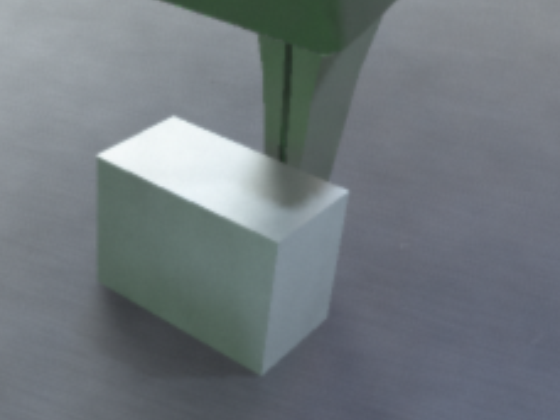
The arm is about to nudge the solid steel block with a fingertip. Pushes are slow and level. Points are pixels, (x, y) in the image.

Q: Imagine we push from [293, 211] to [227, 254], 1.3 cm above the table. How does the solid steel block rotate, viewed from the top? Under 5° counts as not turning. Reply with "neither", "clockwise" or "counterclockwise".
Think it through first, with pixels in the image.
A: In the image, it goes mostly left.
The center of mass is at [214, 238]. Projected to the push's height, it's at [213, 262].
The push's line passes through the center of mass.
Pushing left, through the center of mass, slides it with almost no turn.
Answer: neither
